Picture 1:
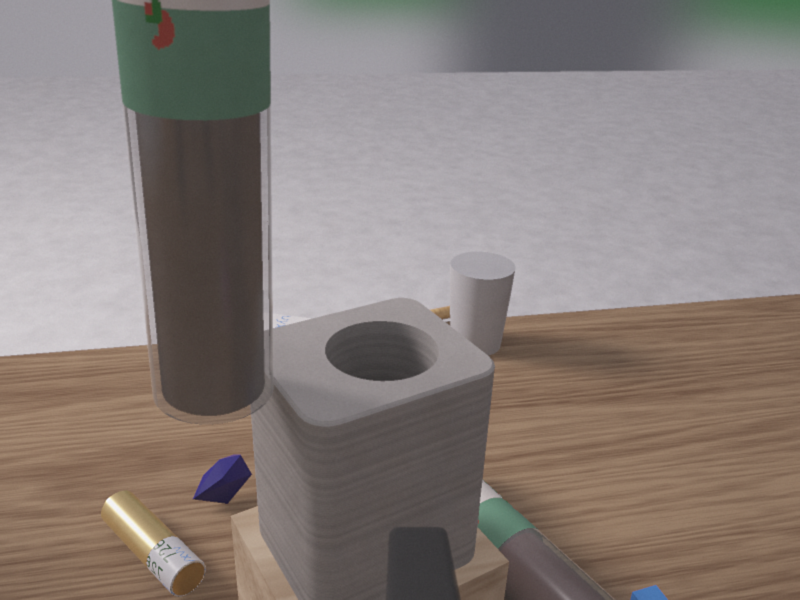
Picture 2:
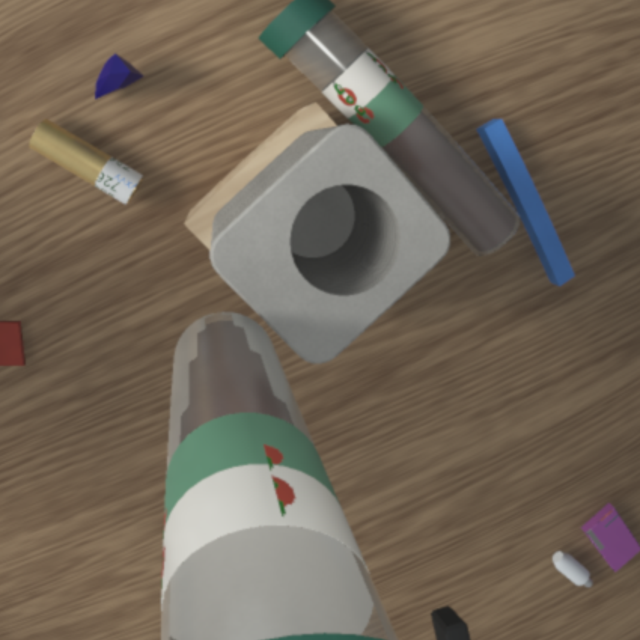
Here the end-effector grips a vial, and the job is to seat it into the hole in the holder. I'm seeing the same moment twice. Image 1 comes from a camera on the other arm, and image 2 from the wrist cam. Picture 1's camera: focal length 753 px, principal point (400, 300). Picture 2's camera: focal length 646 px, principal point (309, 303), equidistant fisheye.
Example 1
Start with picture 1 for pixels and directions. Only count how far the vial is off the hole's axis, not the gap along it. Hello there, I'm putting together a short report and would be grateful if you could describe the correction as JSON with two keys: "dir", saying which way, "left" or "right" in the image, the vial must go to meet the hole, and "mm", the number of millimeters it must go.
{"dir": "right", "mm": 40.9}
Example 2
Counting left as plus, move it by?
-40.9 mm
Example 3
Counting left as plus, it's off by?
40.9 mm
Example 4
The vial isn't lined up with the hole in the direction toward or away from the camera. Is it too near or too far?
Too near
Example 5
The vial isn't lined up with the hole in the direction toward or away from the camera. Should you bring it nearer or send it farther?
Farther
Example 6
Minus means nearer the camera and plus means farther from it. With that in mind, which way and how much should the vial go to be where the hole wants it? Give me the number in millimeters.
+18.7 mm
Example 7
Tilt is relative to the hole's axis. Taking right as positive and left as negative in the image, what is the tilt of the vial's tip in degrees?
-2°
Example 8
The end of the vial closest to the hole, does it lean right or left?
It leans left.
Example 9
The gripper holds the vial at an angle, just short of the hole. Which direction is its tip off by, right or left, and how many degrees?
Left, 2 degrees
